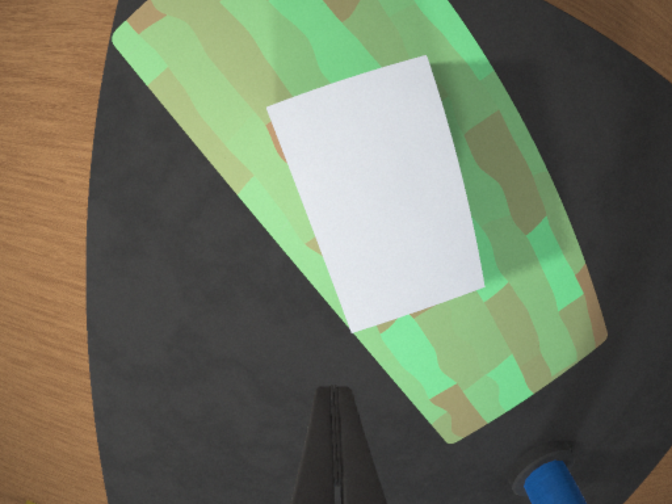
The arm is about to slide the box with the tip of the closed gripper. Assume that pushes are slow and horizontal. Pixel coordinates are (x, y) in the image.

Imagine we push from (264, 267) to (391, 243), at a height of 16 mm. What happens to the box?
It slides, and turns counterclockwise by about 30° (seen from above).
